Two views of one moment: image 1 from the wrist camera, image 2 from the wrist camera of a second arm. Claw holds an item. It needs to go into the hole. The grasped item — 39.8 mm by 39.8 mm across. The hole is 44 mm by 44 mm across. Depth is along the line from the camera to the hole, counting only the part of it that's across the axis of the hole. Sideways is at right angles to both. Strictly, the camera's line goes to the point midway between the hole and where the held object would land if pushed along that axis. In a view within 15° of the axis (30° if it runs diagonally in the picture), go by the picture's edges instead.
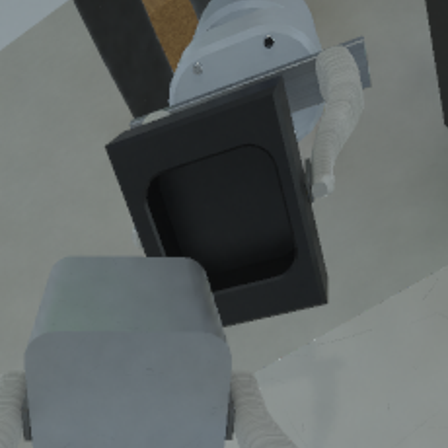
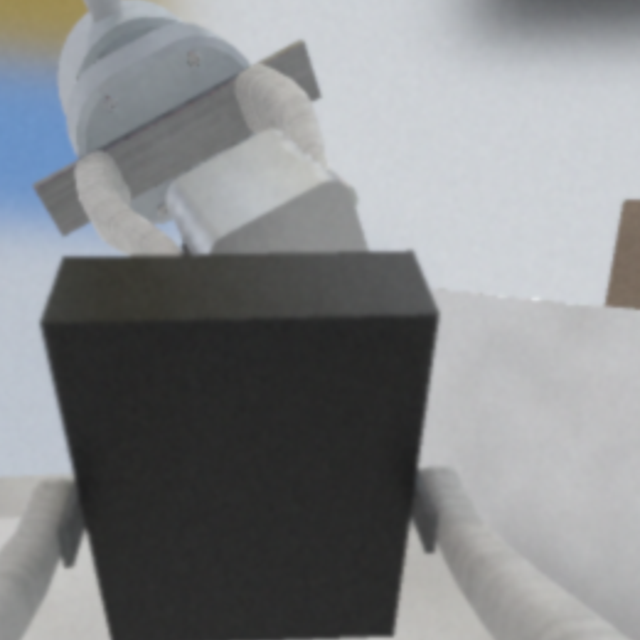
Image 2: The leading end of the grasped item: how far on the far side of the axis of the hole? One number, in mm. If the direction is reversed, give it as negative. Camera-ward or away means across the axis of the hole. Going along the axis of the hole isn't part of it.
+2
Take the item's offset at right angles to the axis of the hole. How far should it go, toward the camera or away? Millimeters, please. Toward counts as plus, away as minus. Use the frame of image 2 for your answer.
+2 mm
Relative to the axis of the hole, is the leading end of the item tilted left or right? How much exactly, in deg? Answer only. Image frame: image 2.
Right, 16°
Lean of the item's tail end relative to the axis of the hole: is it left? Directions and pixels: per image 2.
Yes
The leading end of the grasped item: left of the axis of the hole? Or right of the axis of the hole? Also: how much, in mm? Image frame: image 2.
Right, 15 mm
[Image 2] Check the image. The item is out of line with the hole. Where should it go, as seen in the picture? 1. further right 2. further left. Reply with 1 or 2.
2
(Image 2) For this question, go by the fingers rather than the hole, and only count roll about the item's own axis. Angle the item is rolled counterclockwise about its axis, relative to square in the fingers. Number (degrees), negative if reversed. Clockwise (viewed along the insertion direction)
0
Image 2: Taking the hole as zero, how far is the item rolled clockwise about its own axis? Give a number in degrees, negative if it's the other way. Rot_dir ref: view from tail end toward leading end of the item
+21
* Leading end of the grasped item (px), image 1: (129, 331)
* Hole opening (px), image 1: (220, 227)
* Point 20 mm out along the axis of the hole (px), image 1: (211, 248)
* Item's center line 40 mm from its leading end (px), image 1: (129, 407)
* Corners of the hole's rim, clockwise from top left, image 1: (138, 181), (267, 139), (300, 271), (181, 301)
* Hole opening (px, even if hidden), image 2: (243, 426)
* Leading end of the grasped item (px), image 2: (299, 279)
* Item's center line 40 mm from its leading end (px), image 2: (253, 225)
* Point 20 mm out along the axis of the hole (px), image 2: (241, 373)
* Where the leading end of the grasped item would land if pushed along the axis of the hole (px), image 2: (322, 429)
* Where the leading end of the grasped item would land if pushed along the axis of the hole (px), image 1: (179, 242)
